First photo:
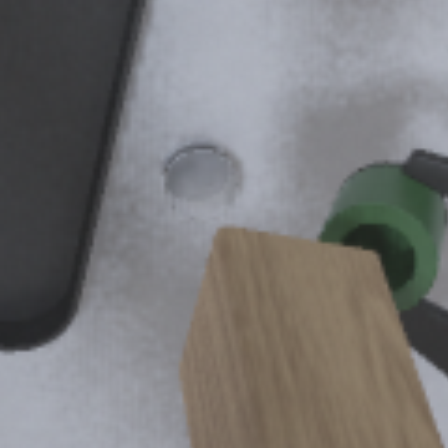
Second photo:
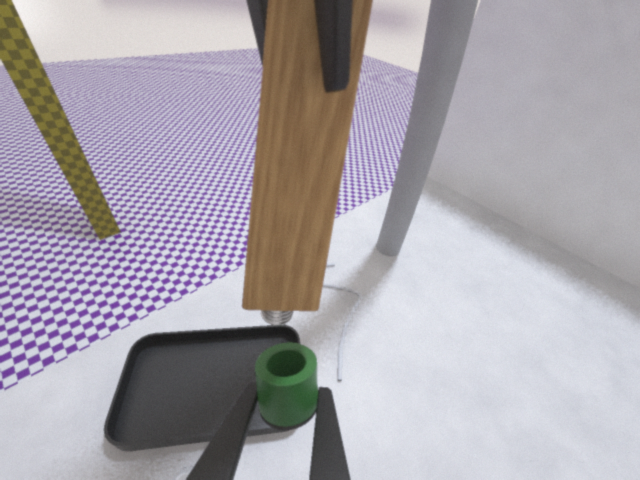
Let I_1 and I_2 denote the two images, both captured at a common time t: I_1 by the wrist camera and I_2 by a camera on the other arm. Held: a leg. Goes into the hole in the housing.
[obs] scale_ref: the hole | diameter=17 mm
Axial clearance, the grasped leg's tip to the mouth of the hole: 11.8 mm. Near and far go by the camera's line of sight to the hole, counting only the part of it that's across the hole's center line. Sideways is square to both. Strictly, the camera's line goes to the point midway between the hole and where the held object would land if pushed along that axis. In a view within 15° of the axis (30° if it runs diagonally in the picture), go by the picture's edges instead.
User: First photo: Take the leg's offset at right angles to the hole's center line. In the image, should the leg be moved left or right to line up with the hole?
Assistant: Right

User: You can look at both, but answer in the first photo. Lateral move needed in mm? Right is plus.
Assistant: 20.2 mm

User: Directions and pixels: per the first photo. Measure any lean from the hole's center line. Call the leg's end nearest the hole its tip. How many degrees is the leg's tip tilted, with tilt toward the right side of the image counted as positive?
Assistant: -18°

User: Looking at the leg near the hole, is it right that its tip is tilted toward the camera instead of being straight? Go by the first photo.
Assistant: No

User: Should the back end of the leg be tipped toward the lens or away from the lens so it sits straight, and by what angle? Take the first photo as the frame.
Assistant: Away from the lens, 10°

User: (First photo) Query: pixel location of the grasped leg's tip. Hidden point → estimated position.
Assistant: [268, 269]

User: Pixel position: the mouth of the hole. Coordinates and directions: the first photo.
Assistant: [375, 260]

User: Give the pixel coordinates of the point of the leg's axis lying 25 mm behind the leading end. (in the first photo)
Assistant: [282, 326]

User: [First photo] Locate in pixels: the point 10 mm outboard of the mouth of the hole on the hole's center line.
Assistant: [368, 283]

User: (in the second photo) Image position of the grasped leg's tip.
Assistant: [276, 313]

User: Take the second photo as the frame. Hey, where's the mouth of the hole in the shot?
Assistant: [286, 361]

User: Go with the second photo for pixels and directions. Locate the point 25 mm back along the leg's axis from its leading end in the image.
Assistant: [281, 275]

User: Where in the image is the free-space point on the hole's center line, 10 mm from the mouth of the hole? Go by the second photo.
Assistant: [285, 342]

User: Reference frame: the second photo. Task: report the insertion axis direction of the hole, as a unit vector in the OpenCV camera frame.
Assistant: [0.01, 0.95, 0.31]

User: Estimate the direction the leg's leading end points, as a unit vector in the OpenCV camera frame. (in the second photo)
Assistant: [-0.17, 0.81, 0.57]

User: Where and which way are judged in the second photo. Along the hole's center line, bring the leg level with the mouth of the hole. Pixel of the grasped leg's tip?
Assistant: [278, 334]

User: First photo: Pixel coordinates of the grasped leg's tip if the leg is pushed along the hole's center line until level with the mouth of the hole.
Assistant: [281, 244]

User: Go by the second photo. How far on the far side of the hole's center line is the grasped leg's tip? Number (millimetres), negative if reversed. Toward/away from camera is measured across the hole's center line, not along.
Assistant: 20.6

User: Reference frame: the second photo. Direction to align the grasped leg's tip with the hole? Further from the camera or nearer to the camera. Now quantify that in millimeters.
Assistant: 20.6 mm nearer
